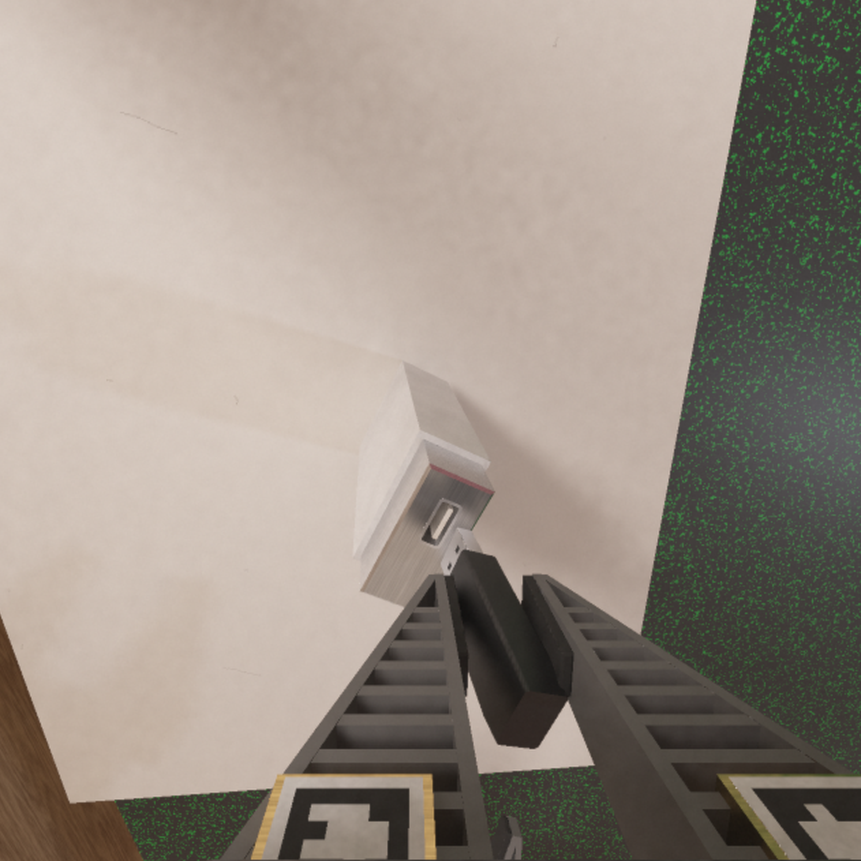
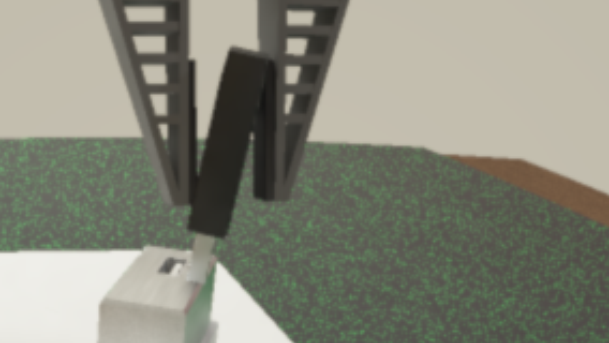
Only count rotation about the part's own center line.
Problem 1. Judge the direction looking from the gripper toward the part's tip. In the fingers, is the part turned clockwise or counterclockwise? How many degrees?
21° clockwise
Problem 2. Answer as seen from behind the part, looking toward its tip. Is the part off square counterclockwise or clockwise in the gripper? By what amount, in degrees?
21° clockwise
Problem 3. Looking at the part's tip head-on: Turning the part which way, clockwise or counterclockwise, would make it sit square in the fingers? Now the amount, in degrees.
21° clockwise
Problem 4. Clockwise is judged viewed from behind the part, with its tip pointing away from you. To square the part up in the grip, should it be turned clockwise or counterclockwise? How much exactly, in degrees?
21° counterclockwise
